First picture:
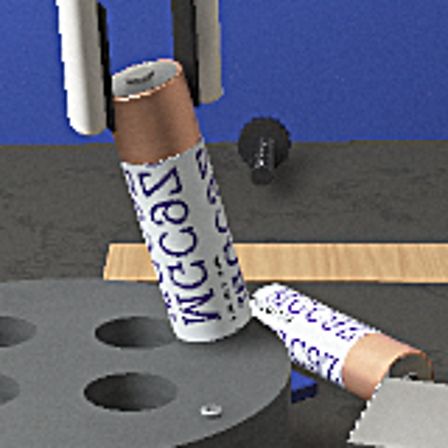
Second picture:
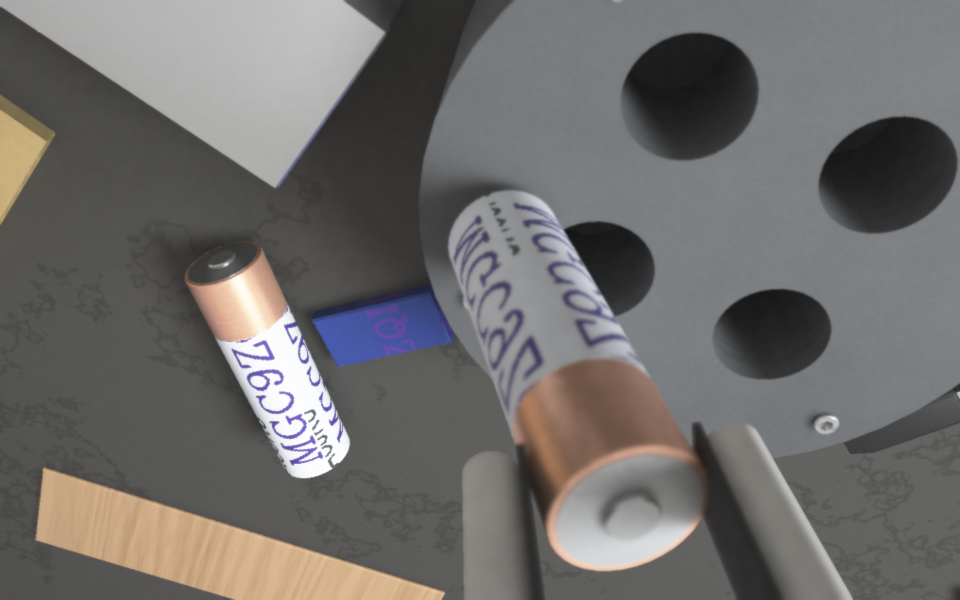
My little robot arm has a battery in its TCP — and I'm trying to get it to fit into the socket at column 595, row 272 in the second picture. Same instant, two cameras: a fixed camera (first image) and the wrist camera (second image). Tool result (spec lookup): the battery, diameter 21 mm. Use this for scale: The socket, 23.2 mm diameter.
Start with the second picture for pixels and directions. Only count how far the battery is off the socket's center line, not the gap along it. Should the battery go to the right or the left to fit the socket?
It should go to the right.
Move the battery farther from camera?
Yes
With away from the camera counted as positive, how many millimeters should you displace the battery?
9.0 mm
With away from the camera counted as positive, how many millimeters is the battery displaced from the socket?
-9.0 mm
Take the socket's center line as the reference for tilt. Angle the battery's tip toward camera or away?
toward
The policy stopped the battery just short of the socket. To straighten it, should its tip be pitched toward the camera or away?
Its tip should be pitched toward the camera.
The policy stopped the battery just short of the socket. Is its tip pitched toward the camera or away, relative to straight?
Its tip is pitched away from the camera.
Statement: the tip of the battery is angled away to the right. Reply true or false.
false
